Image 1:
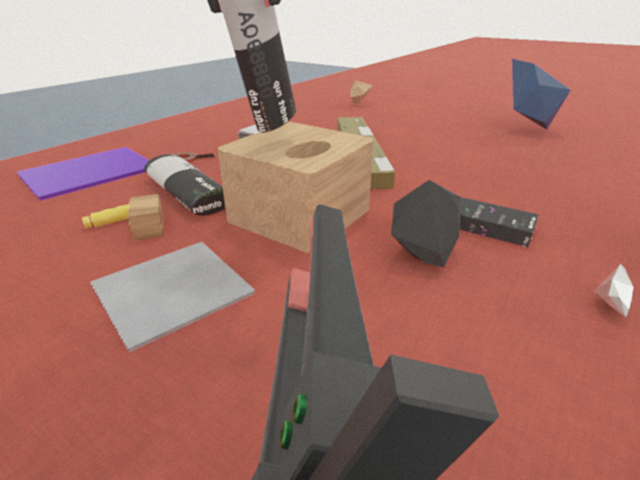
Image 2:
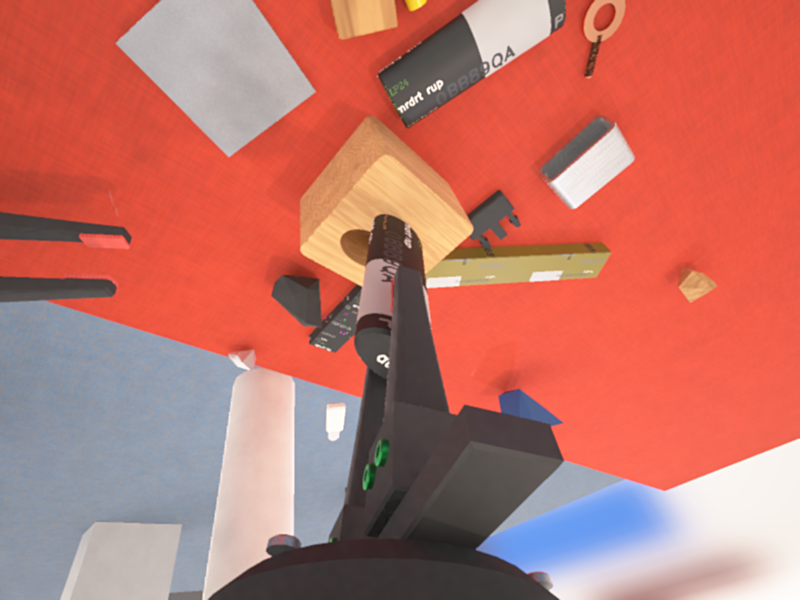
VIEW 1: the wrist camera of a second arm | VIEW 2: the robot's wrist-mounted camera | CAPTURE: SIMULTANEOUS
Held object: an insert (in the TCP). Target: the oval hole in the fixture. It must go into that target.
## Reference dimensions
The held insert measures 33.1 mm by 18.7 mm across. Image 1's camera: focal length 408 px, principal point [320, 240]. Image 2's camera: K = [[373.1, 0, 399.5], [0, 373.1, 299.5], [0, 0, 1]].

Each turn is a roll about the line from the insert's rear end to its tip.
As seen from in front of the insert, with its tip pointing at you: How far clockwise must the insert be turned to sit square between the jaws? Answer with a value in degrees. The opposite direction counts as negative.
27.0
